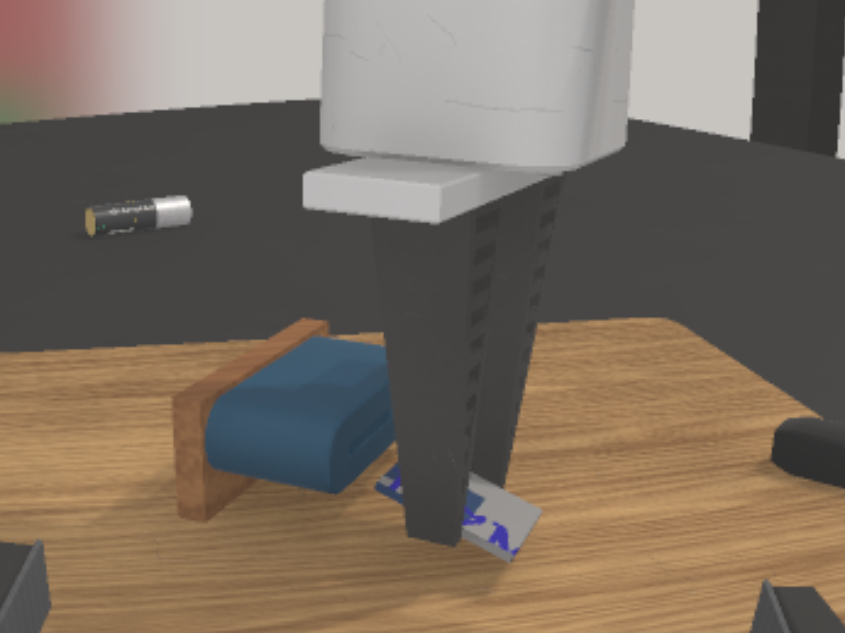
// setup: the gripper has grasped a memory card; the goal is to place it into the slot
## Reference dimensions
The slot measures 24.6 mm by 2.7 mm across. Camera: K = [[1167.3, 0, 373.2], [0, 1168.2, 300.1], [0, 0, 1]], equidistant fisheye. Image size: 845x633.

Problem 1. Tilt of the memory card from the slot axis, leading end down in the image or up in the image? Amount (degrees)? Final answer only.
18° up

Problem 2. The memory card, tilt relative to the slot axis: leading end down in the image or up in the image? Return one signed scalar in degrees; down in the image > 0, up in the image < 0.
-18

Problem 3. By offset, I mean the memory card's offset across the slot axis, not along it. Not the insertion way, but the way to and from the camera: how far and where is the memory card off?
14.9 mm too close to the camera

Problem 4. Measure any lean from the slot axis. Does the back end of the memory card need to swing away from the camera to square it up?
No

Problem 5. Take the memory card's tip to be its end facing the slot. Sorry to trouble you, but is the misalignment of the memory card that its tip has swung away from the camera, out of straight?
No
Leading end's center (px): [395, 465]
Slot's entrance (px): [371, 431]
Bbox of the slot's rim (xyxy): [349, 408, 391, 456]
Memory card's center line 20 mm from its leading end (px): [477, 509]
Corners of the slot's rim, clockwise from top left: [349, 445], [391, 408], [391, 418], [349, 456]
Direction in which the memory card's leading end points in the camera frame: [-0.86, -0.44, 0.25]
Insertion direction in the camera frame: [-0.92, -0.12, 0.37]
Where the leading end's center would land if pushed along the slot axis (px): [342, 455]
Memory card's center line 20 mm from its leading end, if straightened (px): [484, 481]
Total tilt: 20°
